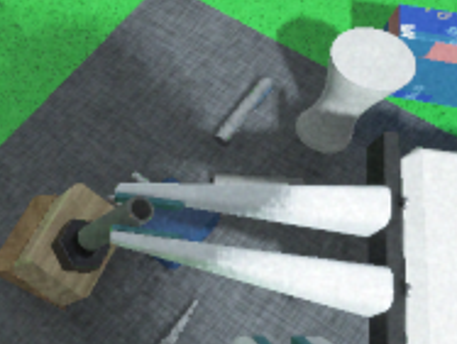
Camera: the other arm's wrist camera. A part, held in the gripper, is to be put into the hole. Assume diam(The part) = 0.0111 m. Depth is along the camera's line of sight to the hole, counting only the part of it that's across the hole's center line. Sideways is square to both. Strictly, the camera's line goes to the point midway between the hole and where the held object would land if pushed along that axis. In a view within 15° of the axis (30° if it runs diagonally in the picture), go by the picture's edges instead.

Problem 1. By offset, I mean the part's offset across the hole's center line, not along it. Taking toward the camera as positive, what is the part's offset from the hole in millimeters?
2.7 mm
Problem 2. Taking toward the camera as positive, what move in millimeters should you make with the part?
-2.7 mm
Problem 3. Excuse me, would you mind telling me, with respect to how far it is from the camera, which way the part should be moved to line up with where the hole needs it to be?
Farther from the camera
